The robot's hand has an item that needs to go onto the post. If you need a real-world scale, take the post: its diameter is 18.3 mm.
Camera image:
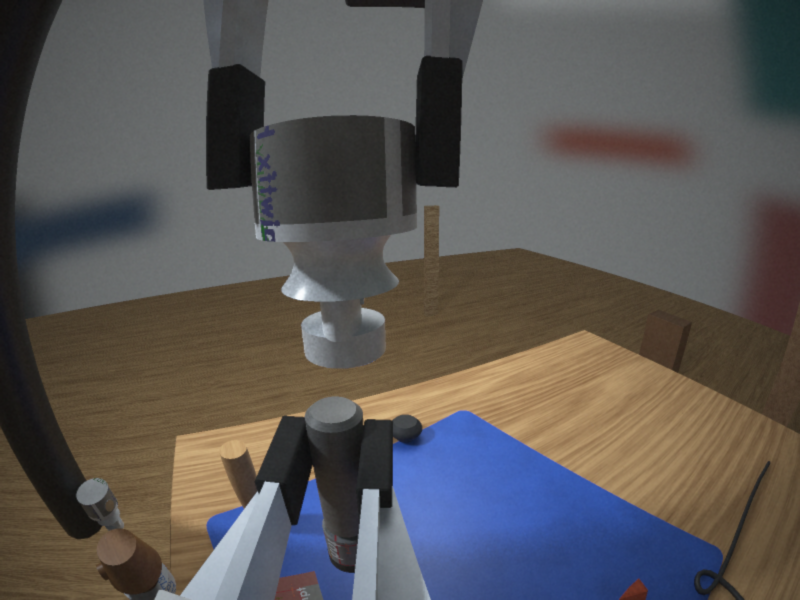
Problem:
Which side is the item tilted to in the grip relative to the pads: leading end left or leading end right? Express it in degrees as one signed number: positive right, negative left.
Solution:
+3

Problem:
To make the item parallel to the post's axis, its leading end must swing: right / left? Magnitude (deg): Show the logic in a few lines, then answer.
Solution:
Leading end at (345, 349)
50 mm back along its center line: (333, 169)
If it were straight, that would be at (338, 168)
The difference has a component of 4.8 px left
At about 3.93 px/mm, that's 4.8 / 3.93 = 1.2 mm
Its tail end leans asin(1.2 / 50) = 1° that way, so its leading end points right
So: Left, 1 degree

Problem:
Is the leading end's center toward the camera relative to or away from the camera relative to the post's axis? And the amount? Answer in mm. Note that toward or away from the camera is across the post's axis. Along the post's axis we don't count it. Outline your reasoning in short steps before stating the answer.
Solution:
Leading end at (345, 349), post at (333, 409)
Gap along the axis ≈ 19.8 mm
Pushed straight on, it lands at (349, 406)
Its miss has a component of 1.8 px away from the camera
Scale that way ≈ 1.85 px/mm
Offset = 1.8 / 1.85 = 1.0 mm
So: Away, 1.0 mm

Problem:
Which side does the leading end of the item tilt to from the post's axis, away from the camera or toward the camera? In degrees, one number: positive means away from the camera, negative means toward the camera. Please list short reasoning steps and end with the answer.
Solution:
If it were straight, the item would be seen about 64° from end-on
It's seen about 65° from end-on
Its tail end leans 65 - 64 = 1° away from the camera, so its leading end points toward the camera
So: -1

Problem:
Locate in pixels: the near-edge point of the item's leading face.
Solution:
(347, 368)

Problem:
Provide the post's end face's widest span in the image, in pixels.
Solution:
46 px

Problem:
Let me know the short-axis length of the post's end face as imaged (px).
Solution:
26 px

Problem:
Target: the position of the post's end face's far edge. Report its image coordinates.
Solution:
(332, 396)

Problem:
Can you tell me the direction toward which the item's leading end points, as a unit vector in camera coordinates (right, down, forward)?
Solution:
[0.03, 0.96, 0.29]
